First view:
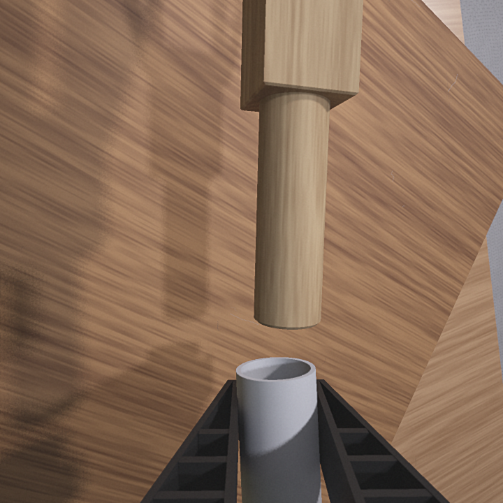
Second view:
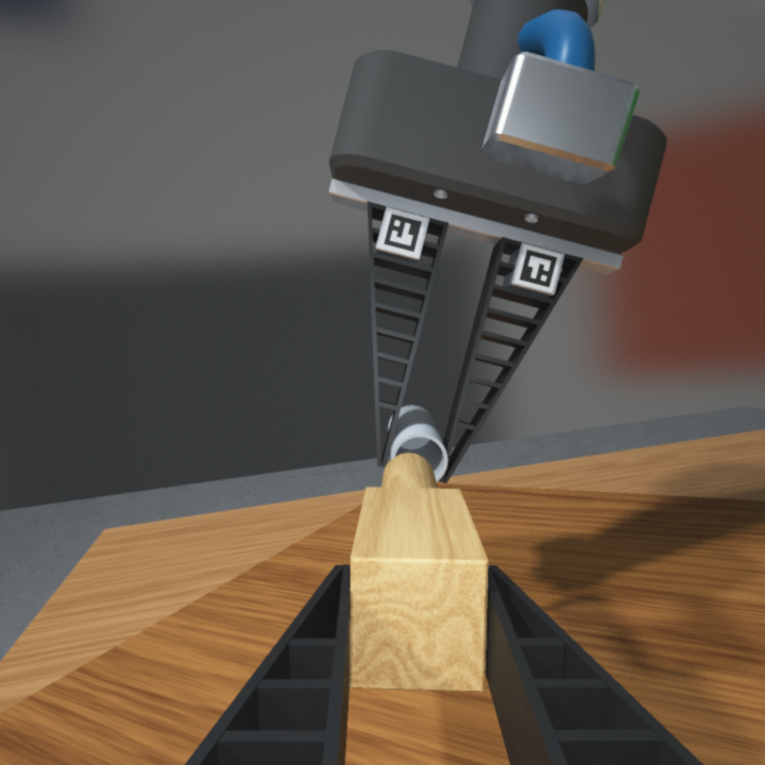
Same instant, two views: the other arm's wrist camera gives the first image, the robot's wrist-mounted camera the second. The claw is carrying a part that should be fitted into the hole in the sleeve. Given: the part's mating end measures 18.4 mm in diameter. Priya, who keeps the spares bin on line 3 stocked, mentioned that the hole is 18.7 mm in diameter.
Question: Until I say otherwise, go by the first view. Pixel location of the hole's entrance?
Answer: (275, 368)

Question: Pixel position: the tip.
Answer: (286, 320)

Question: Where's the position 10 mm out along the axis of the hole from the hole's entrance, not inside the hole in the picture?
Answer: (273, 330)

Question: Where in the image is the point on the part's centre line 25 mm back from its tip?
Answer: (290, 230)

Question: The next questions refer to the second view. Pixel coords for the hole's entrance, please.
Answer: (419, 461)

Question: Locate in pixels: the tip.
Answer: (408, 478)

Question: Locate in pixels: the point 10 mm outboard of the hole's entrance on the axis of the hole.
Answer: (421, 469)

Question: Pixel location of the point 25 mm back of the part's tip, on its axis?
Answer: (410, 497)

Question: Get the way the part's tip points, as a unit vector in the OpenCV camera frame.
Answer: [0.03, -0.08, 1.00]

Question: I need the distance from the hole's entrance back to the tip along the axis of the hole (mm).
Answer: 11.9

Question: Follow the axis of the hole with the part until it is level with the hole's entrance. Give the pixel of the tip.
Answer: (406, 467)

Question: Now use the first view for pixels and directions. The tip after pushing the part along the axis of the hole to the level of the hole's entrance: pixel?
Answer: (288, 363)

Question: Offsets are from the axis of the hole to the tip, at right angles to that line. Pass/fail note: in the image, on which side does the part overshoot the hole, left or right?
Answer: Right

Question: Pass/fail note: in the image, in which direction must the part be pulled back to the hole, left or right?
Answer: Left

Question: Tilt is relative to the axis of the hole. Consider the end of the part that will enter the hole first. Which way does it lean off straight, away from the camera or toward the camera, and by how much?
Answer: Away from the camera, 5°

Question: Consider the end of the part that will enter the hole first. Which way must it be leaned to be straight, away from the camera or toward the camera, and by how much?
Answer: Toward the camera, 5°

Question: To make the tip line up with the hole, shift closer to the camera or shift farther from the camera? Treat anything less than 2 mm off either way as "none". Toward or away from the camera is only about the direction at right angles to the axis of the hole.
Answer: Closer

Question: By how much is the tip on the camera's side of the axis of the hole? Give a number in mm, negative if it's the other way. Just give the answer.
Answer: -3.8

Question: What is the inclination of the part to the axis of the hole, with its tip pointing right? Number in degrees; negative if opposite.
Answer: -4

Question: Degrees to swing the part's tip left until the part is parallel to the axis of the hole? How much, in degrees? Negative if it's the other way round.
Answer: -4

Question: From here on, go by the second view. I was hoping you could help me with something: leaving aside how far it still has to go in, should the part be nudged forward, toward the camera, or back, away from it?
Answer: forward

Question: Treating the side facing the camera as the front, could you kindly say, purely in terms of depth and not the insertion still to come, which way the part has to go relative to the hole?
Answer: Toward the front
